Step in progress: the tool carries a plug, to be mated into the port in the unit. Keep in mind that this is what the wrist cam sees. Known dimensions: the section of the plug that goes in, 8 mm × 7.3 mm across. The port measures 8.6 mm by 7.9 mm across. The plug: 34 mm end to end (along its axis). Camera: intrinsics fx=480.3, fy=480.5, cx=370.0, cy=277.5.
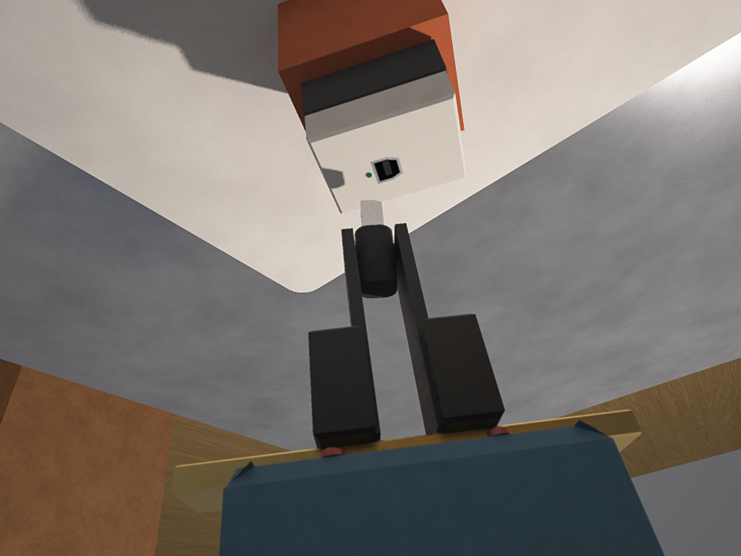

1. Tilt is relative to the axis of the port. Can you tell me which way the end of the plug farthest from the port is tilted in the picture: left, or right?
Left

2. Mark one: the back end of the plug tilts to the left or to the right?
left

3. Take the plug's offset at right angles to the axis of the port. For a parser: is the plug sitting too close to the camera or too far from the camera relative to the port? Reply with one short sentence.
It is too far from the camera.

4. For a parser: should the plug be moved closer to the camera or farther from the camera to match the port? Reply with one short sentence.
It should be moved closer to the camera.

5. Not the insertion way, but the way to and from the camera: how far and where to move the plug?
5.8 mm closer to the camera

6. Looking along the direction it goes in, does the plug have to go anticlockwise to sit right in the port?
Yes

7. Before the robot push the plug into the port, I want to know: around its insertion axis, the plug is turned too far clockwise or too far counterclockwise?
Too far clockwise

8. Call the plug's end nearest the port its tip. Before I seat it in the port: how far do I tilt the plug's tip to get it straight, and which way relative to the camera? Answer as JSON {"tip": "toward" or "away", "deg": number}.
{"tip": "away", "deg": 4}

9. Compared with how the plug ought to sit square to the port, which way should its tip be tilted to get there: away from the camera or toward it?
Away from the camera

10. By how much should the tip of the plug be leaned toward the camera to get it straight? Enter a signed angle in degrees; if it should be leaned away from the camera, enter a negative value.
-4°

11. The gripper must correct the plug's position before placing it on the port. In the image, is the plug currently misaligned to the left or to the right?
To the left

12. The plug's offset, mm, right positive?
-8.2 mm
